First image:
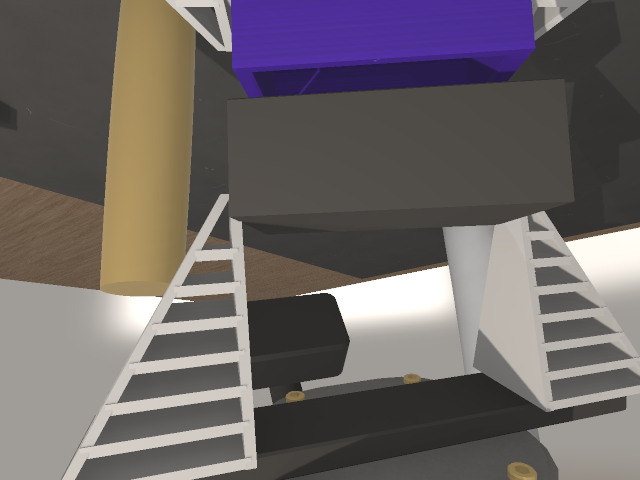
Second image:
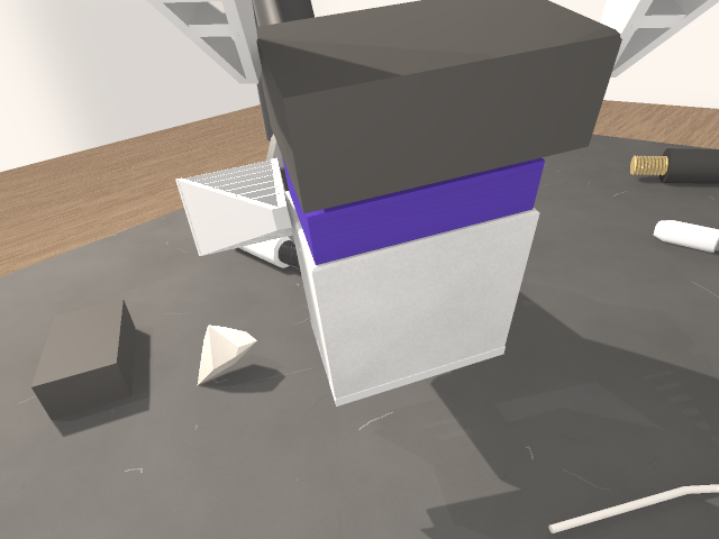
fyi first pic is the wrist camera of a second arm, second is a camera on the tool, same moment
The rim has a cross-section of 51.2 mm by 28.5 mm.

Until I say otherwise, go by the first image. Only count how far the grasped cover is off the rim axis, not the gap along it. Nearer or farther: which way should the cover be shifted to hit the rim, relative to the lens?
Nearer

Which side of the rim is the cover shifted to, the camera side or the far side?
The far side, 3 mm.

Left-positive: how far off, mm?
-1 mm

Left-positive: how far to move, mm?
1 mm

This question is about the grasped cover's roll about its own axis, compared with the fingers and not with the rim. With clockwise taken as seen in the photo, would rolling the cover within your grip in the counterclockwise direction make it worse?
Yes

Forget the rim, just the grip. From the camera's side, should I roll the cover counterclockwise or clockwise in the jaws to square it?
clockwise
